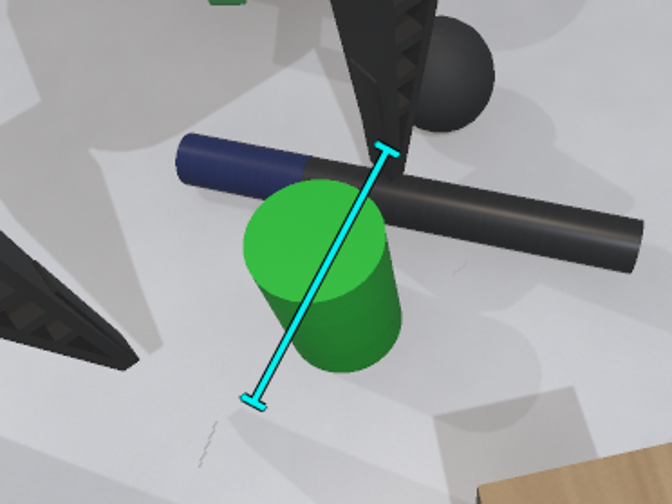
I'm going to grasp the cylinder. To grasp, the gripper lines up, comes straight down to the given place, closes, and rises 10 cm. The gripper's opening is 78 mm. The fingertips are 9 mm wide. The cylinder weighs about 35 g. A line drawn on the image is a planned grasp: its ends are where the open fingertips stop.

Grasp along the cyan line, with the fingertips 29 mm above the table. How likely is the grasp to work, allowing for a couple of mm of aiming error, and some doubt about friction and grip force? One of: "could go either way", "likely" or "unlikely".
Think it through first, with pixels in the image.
Open fingertips: (253, 402) and (387, 149)
Way in: clear.
The fingers overlap it by 17 mm from their tips.
Width at the pads: 32 mm
Once gripped, the pads press on it head-on.
Weight: about 35 g
Center of mass: (331, 284), 1 mm horizontally from the middle of where it's gripped
The pads can hold that.
Answer: likely
